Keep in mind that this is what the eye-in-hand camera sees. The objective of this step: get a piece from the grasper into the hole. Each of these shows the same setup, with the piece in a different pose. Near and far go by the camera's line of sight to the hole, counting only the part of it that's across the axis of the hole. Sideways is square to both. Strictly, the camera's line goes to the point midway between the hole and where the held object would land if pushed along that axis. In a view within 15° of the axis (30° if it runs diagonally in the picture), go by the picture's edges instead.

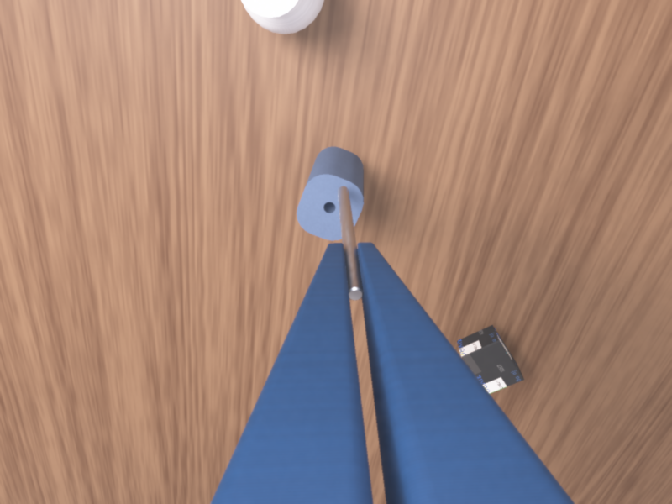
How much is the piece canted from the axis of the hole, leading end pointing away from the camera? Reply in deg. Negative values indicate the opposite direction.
-6.1
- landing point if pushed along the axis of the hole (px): [343, 187]
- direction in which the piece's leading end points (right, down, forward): [-0.04, -0.56, 0.83]

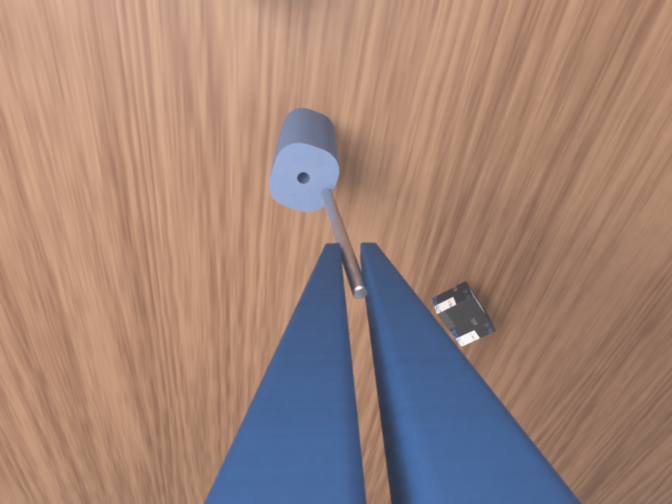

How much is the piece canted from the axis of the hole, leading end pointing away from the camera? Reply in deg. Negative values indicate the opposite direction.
+0.9
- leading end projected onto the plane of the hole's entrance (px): [326, 190]
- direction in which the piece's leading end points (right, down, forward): [-0.16, -0.54, 0.82]

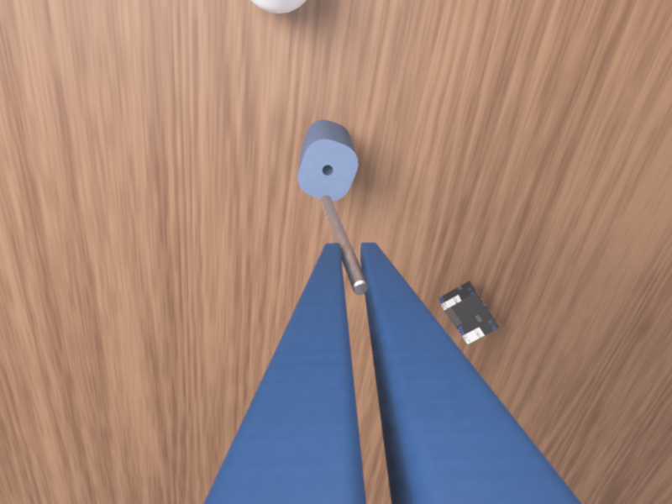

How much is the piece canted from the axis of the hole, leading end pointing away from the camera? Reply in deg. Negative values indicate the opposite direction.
-2.1
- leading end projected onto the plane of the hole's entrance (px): [324, 176]
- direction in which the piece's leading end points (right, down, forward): [-0.17, -0.48, 0.86]

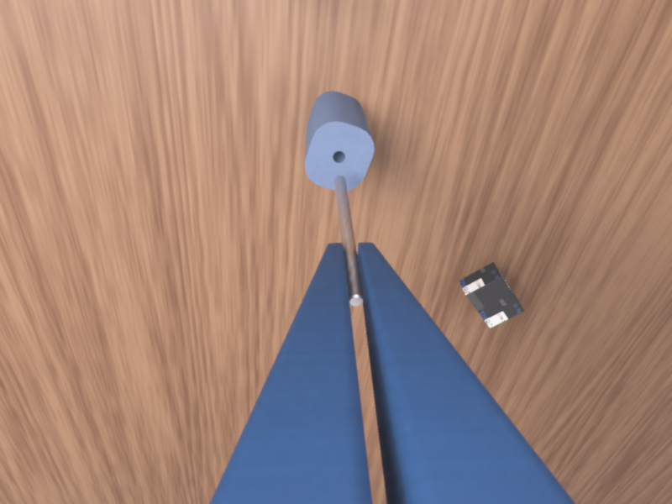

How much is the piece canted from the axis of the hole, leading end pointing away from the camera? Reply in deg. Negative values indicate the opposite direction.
-6.9
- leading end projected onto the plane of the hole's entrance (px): [338, 171]
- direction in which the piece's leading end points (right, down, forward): [-0.06, -0.65, 0.75]

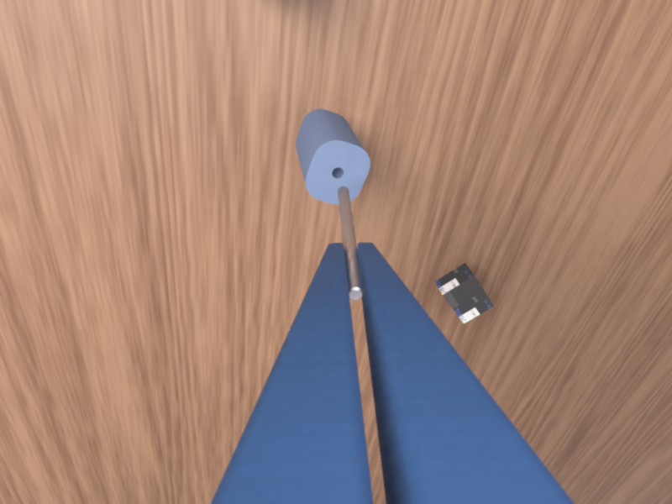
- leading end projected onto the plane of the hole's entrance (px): [336, 176]
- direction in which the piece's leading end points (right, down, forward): [-0.04, -0.56, 0.83]

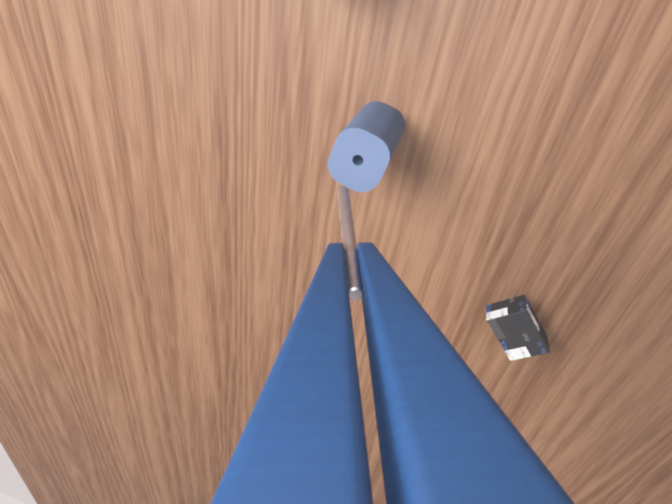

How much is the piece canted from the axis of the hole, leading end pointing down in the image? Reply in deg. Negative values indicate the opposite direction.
-0.7
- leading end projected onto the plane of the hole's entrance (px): [357, 167]
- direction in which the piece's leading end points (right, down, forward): [-0.04, -0.56, 0.83]
